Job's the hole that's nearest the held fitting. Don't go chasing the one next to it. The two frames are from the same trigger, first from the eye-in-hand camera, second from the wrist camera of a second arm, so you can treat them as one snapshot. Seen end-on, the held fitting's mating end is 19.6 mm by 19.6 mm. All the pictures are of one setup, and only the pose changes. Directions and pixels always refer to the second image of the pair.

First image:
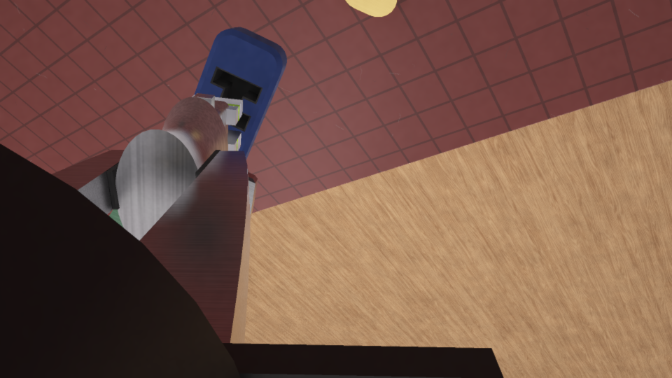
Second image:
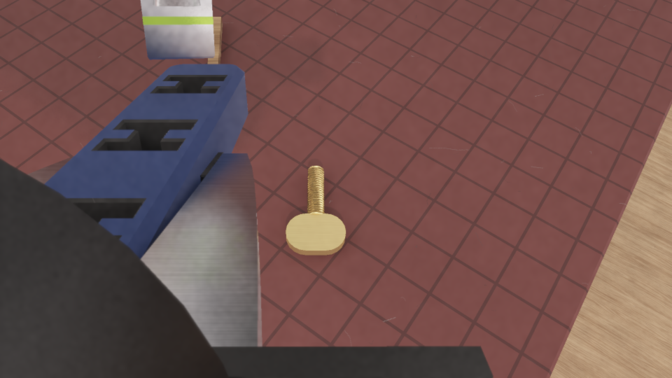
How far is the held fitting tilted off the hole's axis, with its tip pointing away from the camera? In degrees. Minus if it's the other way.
1

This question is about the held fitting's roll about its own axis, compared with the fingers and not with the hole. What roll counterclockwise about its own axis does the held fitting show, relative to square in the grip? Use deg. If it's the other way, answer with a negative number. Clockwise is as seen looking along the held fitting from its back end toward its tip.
-7

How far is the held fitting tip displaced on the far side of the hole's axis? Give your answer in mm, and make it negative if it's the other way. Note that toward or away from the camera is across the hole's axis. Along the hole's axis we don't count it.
-6.5
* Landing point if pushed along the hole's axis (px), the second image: (185, 89)

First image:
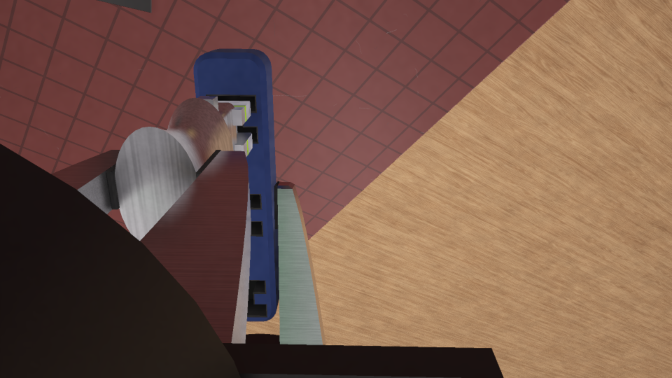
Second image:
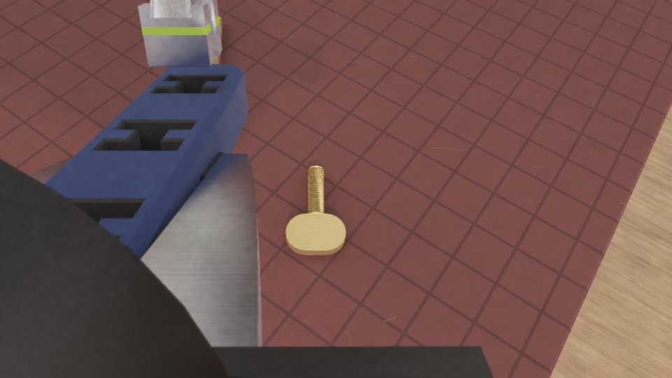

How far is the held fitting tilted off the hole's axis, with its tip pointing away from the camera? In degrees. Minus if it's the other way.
0

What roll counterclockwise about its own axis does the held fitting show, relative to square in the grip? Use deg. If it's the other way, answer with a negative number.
0

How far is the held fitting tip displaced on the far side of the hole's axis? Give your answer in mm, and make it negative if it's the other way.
0.0
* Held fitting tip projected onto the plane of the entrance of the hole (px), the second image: (190, 83)

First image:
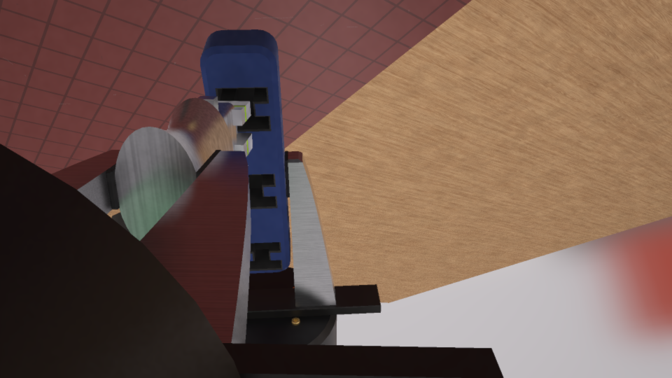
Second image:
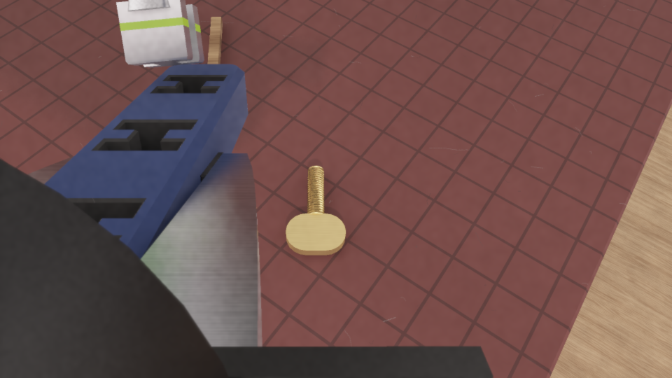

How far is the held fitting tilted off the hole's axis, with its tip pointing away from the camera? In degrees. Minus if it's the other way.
-19

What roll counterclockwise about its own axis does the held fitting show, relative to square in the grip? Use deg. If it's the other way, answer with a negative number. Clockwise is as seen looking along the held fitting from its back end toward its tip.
0

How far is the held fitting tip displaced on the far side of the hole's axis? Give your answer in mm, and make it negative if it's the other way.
-0.1
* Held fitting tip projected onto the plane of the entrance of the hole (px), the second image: (171, 85)
